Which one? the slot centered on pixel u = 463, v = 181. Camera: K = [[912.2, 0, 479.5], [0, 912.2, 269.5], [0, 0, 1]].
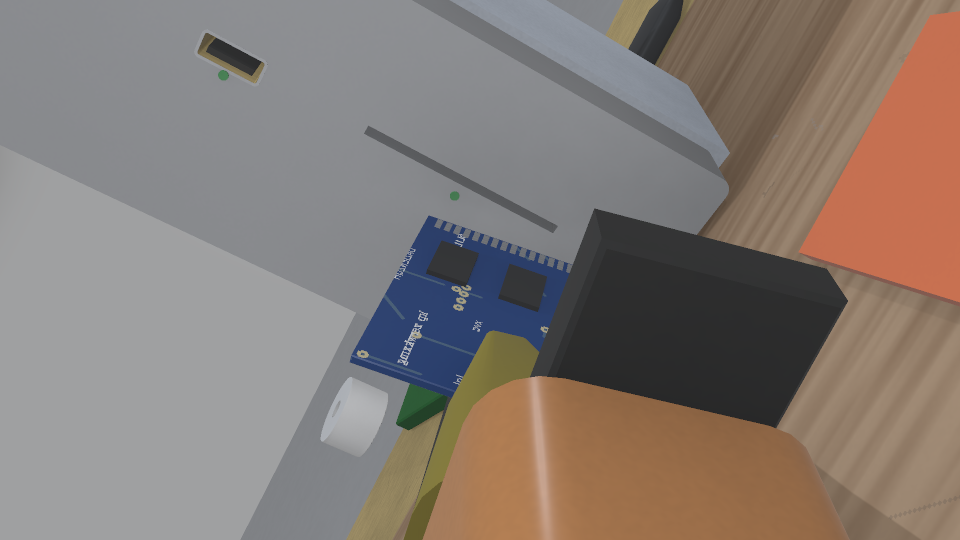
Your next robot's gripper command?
Tilt the gripped module's back end 11° right, pivoting on its leading end. Twist it 14° clockwise, as seen from its back end. Move the gripped module 13.3 mm left and 12.5 mm toward the camera. Then push it straight in.
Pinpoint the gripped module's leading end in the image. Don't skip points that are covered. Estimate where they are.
[531, 253]
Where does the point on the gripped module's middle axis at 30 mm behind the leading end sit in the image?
[507, 331]
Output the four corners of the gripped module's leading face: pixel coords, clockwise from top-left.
[430, 215], [634, 285], [631, 291], [428, 222]
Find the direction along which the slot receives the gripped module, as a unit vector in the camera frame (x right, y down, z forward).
[0.00, -0.49, 0.87]
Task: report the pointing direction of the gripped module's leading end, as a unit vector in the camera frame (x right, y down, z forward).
[0.18, -0.47, 0.86]
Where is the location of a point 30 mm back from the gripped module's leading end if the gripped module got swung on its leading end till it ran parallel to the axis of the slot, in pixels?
[539, 335]
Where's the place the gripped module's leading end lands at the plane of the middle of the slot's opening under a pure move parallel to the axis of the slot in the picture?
[528, 232]
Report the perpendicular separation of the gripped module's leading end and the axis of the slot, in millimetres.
18.3 mm
